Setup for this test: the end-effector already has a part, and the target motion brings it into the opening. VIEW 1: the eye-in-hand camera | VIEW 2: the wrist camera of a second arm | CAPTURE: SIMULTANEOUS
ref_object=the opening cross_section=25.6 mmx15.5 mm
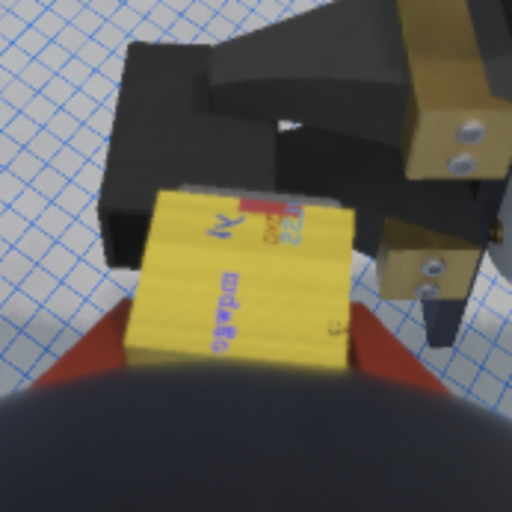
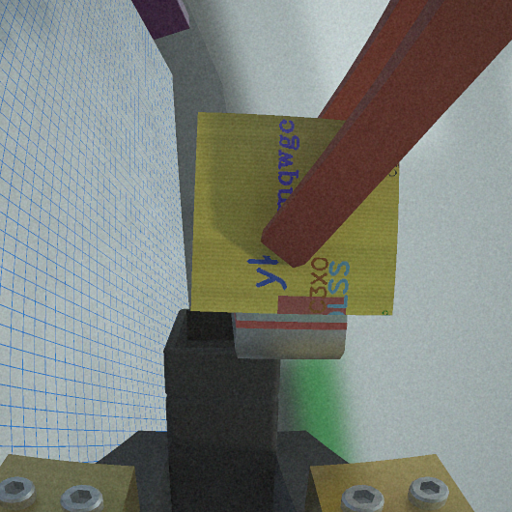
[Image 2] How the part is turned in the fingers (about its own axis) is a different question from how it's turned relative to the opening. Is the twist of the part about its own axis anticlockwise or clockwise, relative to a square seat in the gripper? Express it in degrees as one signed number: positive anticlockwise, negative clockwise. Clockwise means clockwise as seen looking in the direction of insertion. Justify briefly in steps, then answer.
Across its leading end, its midline runs from [235, 337] to [321, 339]
Square in the fingers, that would run from [235, 337] to [321, 339]
So it's rolled about 0°
So: 0

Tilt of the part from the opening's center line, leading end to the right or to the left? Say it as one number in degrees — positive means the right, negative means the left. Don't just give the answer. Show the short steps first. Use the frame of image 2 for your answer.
Leading end at [279, 339]
30 mm back along its center line: [286, 155]
If it were straight, that would be at [281, 153]
The difference has a component of 5.8 px to the right
At about 6.23 px/mm, that's 5.8 / 6.23 = 0.9 mm
Its tail end leans asin(0.9 / 30) = 2° that way, so its leading end points to the left
So: -2

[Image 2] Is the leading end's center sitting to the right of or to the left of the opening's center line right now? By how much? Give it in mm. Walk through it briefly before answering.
Leading end at [279, 339], opening at [222, 326]
Gap along the axis ≈ 1.2 mm
Pushed straight in, it lands at [278, 345]
Its miss has a component of 56.8 px to the right
Scale that way ≈ 5.63 px/mm
Offset = 56.8 / 5.63 = 10.1 mm
So: 10.1 mm right

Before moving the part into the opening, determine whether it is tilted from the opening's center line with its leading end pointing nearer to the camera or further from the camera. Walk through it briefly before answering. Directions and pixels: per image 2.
If it were straight, the part would be seen about 73° from end-on
It's seen about 77° from end-on
Its tail end leans 77 - 73 = 4° further from the camera, so its leading end points nearer to the camera
So: Nearer

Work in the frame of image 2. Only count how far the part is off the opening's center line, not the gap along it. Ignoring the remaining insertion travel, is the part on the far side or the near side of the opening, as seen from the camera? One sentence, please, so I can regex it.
It is on the near side.

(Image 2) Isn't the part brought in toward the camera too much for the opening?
Yes
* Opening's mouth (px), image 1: [187, 243]
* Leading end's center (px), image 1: [259, 220]
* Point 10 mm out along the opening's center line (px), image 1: [181, 294]
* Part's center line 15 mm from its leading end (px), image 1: [248, 298]
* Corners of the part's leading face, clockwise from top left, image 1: [183, 184], [337, 199], [330, 254], [186, 239]
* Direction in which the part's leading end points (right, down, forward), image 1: [0.11, -0.71, 0.70]
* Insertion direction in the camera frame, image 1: [0.05, -0.74, 0.68]
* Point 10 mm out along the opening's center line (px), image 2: [222, 274]
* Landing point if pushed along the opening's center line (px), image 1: [259, 214]

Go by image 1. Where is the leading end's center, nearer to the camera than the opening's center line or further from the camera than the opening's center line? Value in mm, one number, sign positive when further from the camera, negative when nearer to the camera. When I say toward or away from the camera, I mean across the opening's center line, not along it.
-10.0

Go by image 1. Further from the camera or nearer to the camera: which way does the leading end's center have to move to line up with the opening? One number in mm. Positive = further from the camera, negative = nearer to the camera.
10.0
